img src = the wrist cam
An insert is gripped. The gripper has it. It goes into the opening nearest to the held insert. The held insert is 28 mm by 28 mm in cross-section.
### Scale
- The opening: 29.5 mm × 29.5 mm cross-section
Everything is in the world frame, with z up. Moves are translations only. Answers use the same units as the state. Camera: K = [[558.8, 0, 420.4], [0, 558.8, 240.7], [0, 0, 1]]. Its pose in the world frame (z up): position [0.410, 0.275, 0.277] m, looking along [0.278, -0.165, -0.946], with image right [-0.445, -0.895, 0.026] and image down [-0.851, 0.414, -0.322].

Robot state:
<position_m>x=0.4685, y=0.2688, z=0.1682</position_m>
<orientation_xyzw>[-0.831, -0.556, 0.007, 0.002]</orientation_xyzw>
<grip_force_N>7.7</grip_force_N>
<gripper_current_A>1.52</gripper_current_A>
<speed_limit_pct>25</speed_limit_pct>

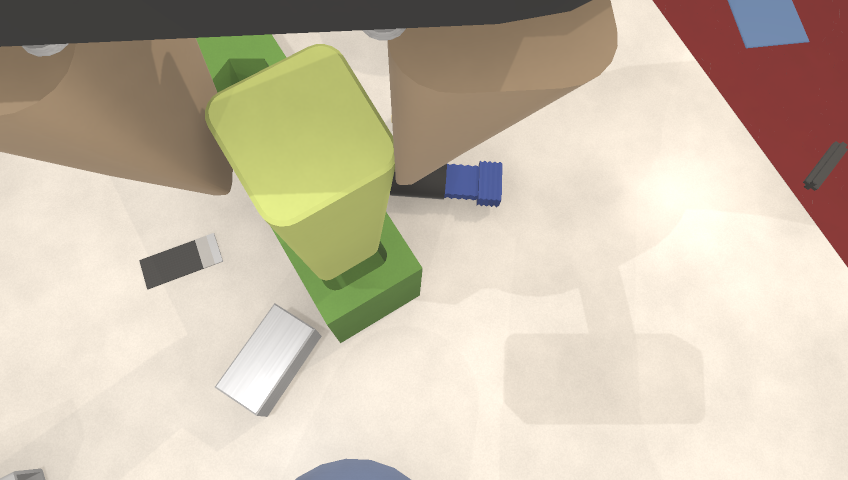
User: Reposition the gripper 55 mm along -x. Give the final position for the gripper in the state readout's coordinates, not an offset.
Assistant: x=0.4135, y=0.2688, z=0.1682
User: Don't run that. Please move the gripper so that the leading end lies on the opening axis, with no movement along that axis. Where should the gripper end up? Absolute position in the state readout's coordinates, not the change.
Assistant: x=0.4674, y=0.2669, z=0.1682
